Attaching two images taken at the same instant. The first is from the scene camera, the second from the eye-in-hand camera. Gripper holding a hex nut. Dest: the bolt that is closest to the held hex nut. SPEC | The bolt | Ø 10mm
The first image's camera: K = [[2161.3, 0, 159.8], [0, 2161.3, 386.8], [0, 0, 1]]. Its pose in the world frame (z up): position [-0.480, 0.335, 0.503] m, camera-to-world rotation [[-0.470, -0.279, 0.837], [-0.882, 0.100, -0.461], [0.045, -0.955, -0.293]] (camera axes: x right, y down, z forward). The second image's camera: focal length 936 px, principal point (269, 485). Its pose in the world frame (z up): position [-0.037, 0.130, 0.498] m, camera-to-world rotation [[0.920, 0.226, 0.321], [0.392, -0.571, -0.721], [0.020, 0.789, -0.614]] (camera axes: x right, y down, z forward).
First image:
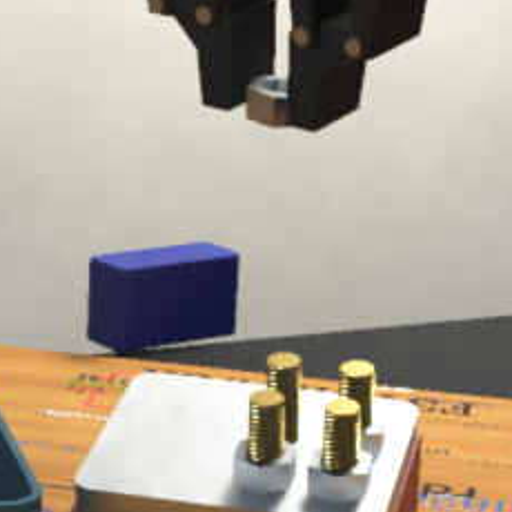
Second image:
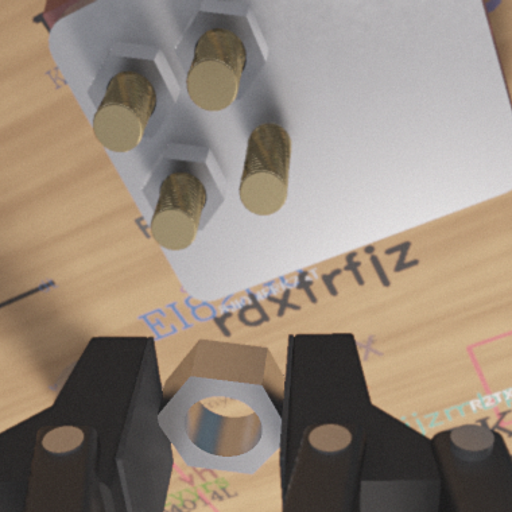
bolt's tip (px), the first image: (284, 359)
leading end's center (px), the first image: (279, 117)
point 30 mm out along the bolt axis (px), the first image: (286, 261)
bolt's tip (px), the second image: (262, 194)
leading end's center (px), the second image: (230, 388)
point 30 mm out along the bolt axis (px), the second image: (252, 268)
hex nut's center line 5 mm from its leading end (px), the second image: (226, 410)
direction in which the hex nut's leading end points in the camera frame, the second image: [0.09, -0.70, 0.71]
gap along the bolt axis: 72.8 mm
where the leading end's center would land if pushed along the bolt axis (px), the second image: (263, 169)
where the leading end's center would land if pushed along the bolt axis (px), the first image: (272, 366)
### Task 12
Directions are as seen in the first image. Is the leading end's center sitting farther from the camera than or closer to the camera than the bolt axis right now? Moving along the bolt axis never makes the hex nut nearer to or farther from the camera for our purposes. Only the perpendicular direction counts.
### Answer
closer
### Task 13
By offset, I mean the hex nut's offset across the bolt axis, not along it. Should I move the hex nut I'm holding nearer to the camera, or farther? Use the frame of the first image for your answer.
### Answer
I should move it farther.
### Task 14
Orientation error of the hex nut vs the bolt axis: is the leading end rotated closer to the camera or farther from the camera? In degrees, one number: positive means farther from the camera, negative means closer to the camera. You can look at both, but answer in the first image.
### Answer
-1
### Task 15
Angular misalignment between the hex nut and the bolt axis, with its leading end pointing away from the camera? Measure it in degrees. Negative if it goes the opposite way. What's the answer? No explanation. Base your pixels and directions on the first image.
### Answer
-1
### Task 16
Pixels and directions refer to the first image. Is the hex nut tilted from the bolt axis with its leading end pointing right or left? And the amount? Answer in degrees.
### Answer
left, 3°
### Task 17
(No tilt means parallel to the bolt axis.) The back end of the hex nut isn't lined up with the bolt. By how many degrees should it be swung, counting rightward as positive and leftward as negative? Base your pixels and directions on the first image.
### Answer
-3°
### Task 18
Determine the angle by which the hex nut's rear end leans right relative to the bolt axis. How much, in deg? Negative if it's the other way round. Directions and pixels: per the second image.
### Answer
-2
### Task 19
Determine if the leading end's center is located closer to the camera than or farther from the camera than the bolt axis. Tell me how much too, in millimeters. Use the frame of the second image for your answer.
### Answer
closer, 5.1 mm
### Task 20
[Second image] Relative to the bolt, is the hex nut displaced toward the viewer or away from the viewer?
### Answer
Toward the viewer
